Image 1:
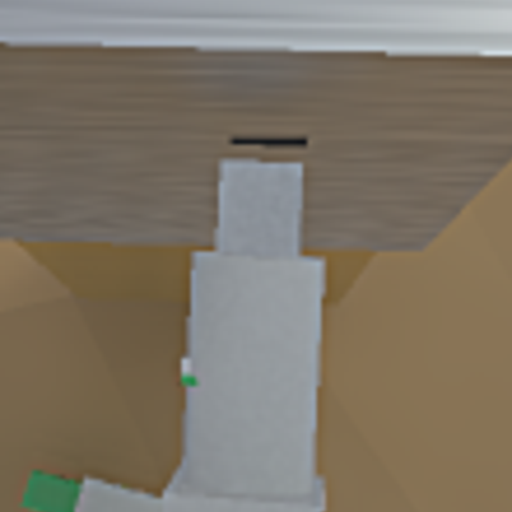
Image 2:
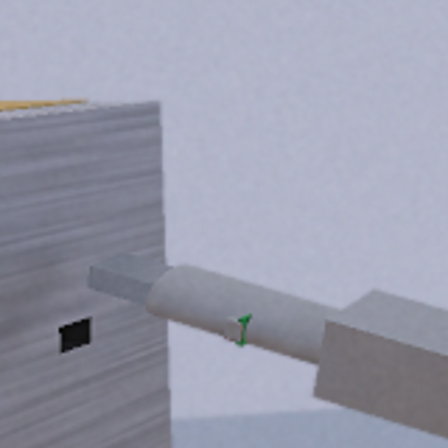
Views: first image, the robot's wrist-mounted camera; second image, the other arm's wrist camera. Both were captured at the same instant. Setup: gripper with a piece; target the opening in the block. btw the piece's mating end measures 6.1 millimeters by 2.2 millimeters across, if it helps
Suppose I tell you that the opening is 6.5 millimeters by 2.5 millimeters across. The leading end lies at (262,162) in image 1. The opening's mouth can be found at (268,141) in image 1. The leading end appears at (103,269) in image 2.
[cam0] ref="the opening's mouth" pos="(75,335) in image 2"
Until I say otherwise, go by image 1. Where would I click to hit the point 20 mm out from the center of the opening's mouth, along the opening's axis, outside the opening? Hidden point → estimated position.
(263,387)

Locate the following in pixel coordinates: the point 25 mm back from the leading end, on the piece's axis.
(246,488)

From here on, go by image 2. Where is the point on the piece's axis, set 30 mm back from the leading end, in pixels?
(397,357)

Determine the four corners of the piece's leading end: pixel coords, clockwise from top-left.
(89,265), (121,251), (117,272), (86,287)

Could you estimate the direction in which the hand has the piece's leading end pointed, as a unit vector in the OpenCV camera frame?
[-0.92, -0.24, 0.30]

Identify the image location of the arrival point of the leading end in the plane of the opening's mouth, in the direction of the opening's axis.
(70,268)

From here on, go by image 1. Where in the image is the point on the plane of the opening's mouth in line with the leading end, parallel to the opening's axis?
(263,118)

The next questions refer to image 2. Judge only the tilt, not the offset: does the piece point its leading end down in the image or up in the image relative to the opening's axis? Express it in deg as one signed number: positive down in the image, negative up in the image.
-15

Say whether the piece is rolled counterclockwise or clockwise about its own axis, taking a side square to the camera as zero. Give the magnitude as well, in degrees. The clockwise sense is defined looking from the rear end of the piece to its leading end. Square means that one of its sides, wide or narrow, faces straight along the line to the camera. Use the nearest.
Counterclockwise, 21 degrees

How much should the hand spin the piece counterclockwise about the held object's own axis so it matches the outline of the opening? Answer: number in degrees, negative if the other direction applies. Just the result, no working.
-6

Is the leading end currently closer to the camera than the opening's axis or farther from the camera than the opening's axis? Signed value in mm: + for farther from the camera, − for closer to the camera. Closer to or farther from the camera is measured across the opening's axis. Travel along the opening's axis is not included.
-1

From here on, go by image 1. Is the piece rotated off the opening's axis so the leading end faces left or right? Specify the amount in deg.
Right, 2 degrees
